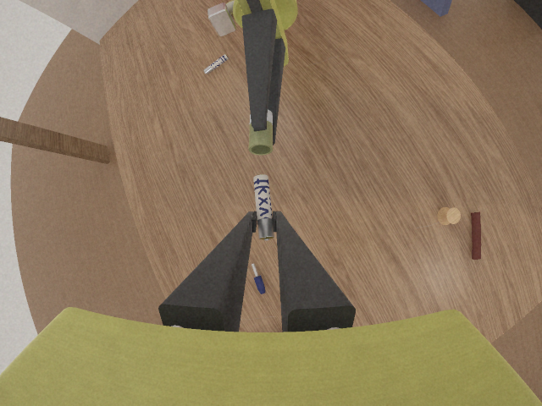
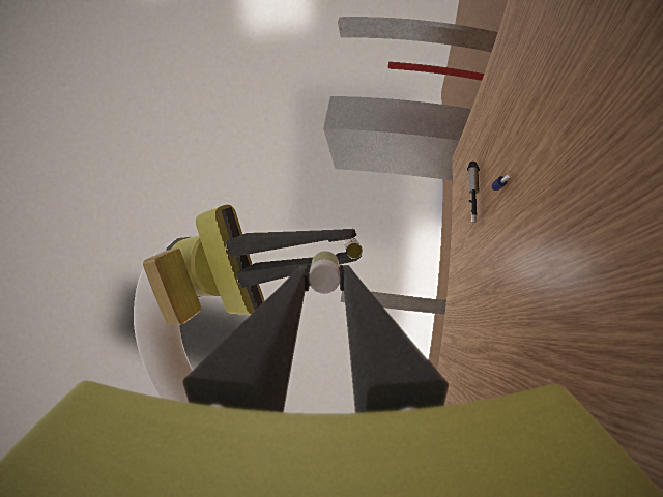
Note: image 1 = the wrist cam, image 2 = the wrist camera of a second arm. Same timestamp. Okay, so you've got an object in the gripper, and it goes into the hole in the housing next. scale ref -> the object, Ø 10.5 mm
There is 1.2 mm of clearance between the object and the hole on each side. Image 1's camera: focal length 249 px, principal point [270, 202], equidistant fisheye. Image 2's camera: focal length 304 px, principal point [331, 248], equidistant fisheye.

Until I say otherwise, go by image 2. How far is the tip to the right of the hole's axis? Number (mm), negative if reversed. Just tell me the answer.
18
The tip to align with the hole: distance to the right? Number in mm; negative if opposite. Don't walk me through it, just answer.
-18
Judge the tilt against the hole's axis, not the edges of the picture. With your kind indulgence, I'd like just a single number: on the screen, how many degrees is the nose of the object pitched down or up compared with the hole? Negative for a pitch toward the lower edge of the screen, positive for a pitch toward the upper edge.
+5°
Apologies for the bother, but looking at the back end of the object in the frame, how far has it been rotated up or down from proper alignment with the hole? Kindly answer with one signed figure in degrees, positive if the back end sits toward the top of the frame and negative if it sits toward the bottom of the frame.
-5°
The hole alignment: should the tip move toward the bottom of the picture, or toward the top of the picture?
Down
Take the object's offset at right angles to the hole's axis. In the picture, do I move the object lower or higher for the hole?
Move it lower in the picture.
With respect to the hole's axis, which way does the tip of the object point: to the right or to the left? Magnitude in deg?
1° left
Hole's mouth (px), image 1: [260, 149]
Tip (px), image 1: [260, 177]
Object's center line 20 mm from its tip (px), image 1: [263, 203]
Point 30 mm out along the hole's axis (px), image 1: [260, 192]
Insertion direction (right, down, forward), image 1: [-0.01, -0.96, 0.27]
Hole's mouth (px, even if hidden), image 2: [325, 263]
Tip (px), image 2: [354, 250]
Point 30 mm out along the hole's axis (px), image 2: [326, 252]
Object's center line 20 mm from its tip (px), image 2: [352, 246]
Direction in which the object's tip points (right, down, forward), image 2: [-0.01, 0.12, -0.99]
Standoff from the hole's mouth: 12 mm
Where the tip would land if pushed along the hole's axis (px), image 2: [355, 254]
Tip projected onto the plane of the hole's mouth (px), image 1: [260, 162]
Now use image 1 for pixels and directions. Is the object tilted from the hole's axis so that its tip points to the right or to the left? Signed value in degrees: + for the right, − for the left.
-5
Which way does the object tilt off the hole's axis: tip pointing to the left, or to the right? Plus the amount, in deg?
5° left
